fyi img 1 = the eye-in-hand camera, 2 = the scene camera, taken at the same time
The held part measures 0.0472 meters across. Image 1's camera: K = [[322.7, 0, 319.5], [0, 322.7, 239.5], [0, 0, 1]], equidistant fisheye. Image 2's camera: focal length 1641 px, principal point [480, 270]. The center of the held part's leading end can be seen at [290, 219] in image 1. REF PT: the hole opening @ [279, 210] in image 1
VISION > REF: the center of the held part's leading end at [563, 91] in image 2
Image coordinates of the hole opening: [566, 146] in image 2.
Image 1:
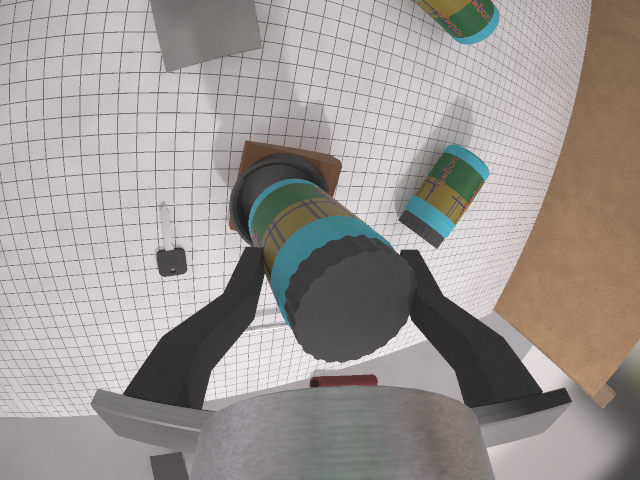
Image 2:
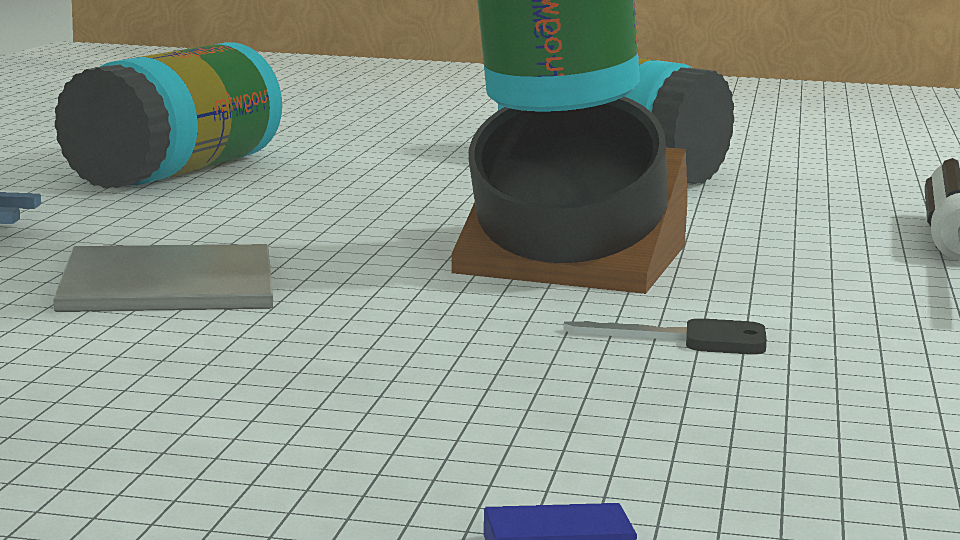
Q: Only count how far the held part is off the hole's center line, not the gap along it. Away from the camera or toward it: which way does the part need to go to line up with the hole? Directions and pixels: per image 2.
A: toward
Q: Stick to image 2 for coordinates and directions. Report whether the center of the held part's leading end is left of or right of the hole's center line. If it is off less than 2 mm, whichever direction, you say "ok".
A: ok
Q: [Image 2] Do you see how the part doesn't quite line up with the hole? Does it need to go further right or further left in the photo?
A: It needs to go further left.
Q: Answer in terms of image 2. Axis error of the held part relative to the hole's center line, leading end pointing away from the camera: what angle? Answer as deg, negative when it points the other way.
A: -20
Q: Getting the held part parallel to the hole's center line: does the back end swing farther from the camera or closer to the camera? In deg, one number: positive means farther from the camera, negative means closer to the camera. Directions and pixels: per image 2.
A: -20
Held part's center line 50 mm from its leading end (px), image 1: [322, 261]
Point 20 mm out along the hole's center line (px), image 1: [274, 222]
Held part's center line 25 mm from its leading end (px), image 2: [557, 11]
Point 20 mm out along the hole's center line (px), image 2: [561, 93]
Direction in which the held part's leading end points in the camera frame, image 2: [0.10, 0.93, 0.36]
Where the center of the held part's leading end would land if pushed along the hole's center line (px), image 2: [567, 130]
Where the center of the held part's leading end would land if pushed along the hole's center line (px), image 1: [292, 210]
